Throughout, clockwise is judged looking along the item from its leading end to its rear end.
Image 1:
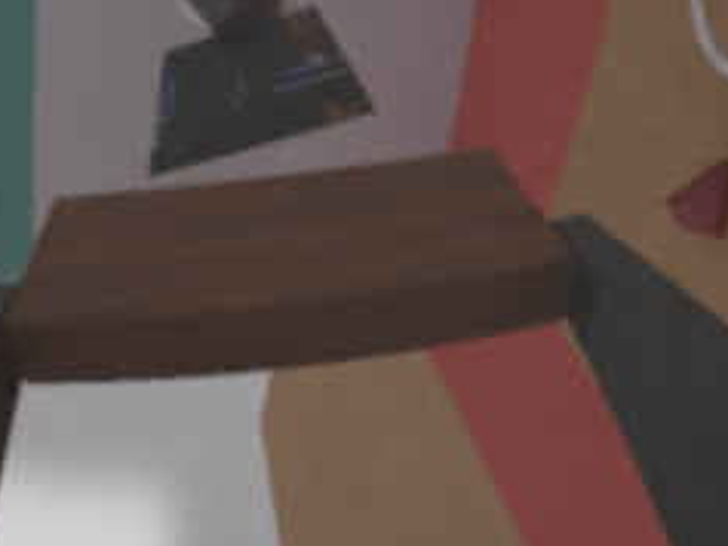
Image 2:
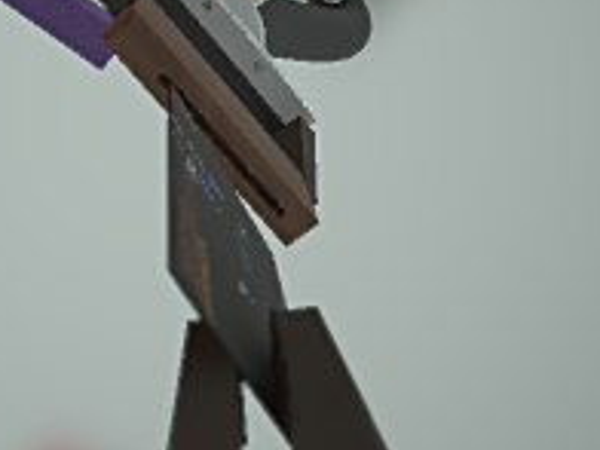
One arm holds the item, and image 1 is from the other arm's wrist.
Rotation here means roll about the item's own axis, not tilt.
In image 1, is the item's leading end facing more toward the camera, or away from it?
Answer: toward
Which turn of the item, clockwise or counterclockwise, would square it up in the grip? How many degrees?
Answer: 23° counterclockwise
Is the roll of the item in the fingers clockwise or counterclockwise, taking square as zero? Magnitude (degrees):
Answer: 23° clockwise
